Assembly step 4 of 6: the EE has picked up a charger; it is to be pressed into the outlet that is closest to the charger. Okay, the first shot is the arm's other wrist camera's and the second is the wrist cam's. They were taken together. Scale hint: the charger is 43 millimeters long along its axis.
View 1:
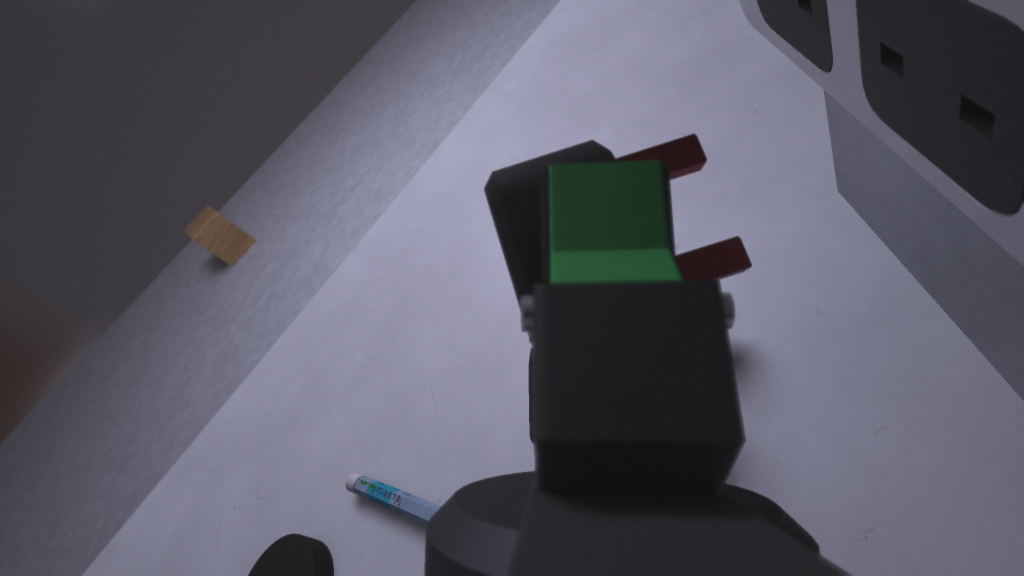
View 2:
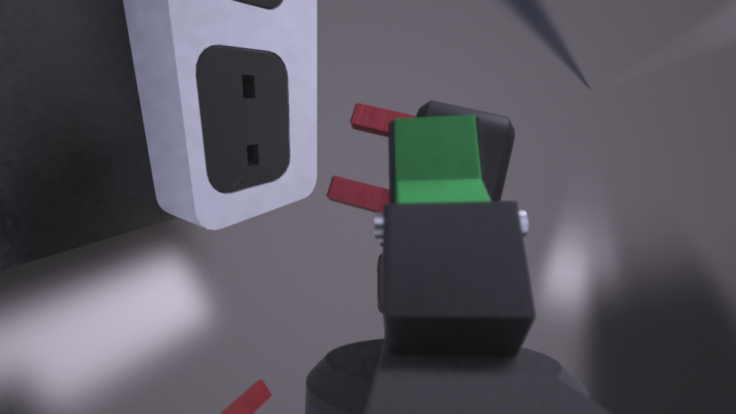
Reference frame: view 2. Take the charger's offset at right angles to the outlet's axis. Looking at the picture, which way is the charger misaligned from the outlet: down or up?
Down
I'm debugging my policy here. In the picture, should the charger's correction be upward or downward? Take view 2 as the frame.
Upward
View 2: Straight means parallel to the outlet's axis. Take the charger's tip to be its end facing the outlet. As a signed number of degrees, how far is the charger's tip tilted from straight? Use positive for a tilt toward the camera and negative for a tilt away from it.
+20°
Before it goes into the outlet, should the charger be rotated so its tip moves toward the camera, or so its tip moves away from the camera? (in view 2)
It should be rotated so its tip moves away from the camera.
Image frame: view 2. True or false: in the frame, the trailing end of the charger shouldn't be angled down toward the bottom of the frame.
True
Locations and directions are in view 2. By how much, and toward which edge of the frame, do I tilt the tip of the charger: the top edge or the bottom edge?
4° toward the bottom edge
